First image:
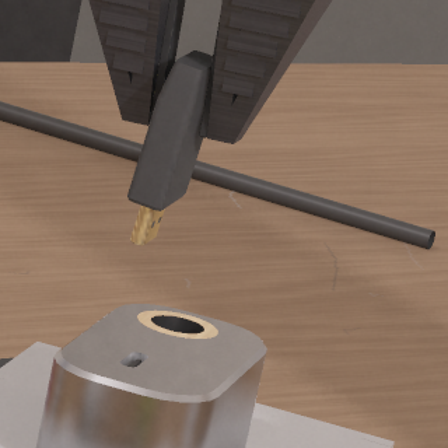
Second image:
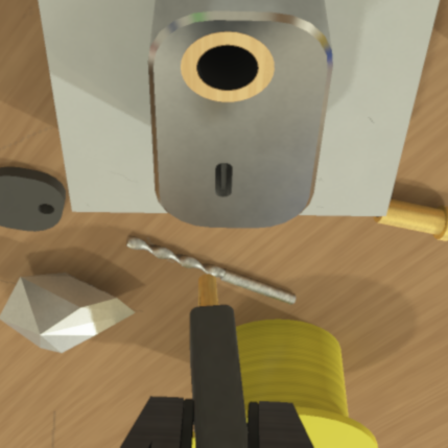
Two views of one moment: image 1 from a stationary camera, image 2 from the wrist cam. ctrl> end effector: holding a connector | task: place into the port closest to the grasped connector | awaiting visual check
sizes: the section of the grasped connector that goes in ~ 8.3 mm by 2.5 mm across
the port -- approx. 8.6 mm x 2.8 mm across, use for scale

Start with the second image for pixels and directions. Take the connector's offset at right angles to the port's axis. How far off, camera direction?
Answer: 1 mm too far from the camera.
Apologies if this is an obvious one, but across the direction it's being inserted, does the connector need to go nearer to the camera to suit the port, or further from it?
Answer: nearer
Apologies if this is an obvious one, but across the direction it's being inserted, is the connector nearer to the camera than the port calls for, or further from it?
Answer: further
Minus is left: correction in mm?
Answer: 2 mm
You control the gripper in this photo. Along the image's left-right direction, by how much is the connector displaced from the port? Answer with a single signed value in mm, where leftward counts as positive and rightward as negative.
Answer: +2 mm
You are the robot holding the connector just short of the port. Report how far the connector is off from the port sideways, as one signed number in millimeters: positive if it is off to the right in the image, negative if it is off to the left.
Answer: -2 mm
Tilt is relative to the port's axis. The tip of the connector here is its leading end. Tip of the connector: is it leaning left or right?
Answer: Left.
